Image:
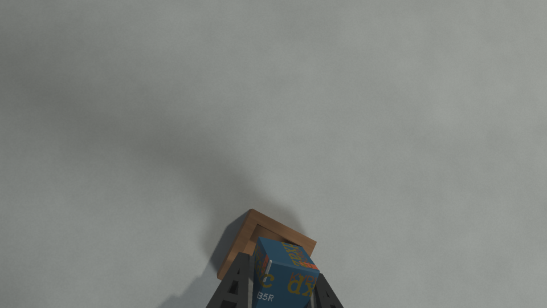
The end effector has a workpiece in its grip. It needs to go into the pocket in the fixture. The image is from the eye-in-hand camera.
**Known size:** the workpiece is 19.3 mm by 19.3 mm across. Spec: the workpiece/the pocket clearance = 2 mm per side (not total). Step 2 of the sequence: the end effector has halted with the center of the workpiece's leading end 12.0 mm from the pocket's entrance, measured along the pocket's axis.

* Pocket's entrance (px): (268, 259)
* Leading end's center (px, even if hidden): (273, 263)
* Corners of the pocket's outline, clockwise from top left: (257, 223), (302, 247), (280, 296), (232, 272)
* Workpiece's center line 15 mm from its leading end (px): (281, 280)
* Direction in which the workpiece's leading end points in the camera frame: [-0.21, -0.16, 0.96]
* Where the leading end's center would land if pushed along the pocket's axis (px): (268, 260)
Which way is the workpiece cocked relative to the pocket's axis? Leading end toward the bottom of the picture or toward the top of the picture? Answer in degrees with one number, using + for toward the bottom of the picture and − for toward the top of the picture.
-18.9
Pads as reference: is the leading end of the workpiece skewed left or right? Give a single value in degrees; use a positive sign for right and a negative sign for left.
-7.7
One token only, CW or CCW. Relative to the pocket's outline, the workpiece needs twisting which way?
CW
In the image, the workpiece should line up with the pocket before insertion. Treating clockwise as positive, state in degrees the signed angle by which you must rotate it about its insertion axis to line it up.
+11.7°
